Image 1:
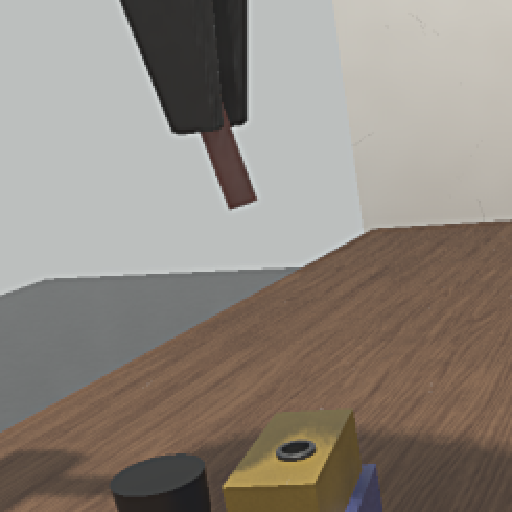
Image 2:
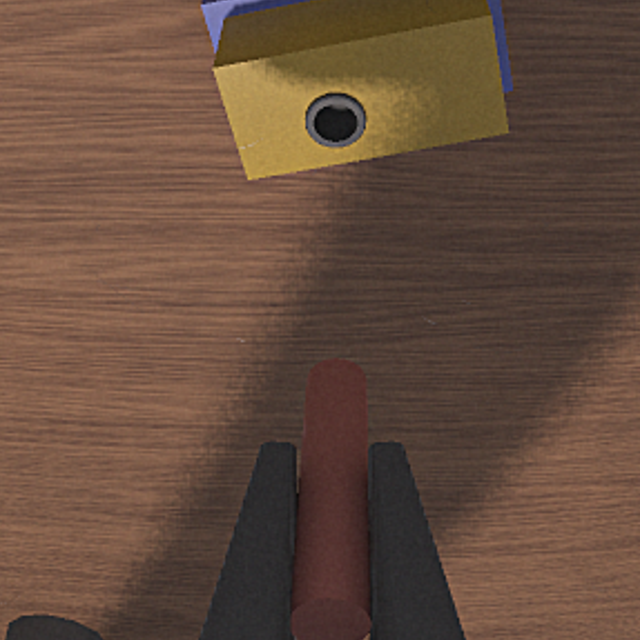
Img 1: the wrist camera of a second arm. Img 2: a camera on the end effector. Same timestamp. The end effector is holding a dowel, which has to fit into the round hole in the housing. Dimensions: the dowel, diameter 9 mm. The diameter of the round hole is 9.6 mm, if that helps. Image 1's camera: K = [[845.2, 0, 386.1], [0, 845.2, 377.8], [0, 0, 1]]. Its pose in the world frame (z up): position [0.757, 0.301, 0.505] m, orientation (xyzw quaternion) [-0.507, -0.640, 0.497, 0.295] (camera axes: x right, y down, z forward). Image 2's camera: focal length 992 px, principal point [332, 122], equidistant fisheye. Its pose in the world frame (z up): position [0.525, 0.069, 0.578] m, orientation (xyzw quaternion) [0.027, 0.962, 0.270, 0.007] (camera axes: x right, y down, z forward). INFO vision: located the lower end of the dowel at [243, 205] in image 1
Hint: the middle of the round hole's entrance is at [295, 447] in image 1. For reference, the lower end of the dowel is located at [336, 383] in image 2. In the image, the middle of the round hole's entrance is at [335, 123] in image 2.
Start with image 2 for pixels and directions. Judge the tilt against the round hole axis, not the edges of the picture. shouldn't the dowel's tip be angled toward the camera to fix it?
yes

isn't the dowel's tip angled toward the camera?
no

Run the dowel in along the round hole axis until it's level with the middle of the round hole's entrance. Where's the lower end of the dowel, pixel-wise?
[335, 111]

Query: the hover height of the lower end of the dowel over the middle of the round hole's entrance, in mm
79

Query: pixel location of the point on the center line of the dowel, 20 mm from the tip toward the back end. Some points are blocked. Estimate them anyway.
[334, 468]

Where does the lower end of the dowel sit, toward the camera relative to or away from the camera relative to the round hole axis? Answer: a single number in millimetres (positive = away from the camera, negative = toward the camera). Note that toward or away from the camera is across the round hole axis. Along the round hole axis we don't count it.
-3

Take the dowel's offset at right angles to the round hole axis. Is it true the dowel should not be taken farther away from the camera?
No

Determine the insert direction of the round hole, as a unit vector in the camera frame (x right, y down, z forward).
[0.00, -0.52, 0.85]

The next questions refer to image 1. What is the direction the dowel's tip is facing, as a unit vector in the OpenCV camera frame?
[0.31, 0.91, 0.27]

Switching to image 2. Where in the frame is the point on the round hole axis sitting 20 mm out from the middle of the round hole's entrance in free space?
[335, 175]

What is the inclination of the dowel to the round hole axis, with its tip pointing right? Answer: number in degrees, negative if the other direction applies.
1.0

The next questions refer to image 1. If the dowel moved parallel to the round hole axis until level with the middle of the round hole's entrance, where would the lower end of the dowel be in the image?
[287, 447]

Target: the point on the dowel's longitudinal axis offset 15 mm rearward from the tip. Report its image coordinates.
[225, 155]

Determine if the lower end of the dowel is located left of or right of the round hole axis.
Left

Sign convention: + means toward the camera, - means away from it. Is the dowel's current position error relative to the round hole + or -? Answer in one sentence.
The error is -.
